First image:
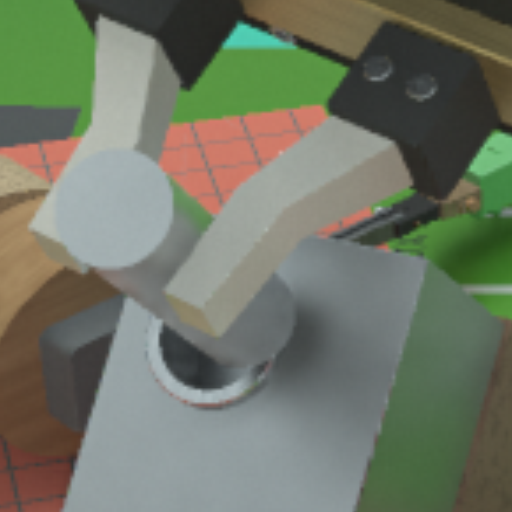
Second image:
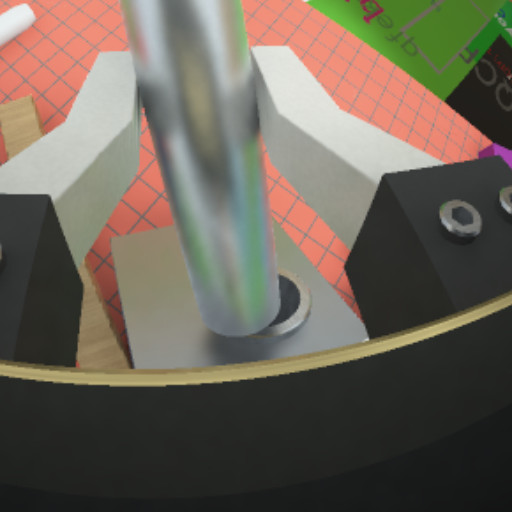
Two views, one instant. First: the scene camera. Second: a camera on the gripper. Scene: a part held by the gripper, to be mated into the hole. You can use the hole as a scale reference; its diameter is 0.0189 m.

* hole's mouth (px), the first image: (211, 336)
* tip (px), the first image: (243, 315)
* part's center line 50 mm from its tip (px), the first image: (151, 239)
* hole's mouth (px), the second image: (260, 297)
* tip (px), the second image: (239, 304)
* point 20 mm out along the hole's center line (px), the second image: (261, 233)
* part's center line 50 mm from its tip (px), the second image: (198, 92)
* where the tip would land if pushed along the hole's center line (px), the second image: (240, 317)
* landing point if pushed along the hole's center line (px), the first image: (253, 322)

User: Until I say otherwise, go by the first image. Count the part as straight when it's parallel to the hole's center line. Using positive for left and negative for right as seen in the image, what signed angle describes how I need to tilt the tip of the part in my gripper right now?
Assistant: -5.7°

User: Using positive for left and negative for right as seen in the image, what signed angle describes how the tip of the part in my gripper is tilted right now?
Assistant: 5.7°

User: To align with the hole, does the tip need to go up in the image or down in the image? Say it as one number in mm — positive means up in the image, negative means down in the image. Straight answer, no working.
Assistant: -1.9

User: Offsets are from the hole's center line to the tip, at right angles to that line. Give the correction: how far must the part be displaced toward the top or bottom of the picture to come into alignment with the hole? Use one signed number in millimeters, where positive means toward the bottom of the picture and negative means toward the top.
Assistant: +1.9 mm

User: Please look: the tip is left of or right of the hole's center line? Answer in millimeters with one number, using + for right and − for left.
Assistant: 7.5

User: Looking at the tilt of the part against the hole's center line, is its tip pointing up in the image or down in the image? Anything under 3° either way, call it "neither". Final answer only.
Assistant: neither

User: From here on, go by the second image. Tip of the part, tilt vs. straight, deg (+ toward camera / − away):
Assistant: -2.3°
